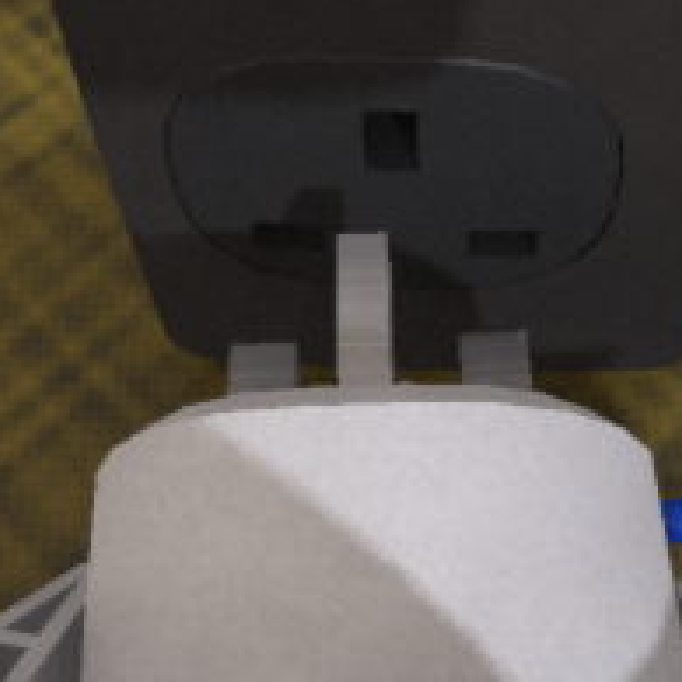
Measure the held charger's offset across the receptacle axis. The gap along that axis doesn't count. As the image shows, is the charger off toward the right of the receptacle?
No

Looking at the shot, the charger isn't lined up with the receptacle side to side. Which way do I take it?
Right

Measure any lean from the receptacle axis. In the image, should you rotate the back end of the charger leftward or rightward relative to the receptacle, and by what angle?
Leftward, 5°

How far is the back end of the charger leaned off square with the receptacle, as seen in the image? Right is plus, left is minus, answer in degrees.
5°

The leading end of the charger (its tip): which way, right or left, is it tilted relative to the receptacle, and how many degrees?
Left, 5°
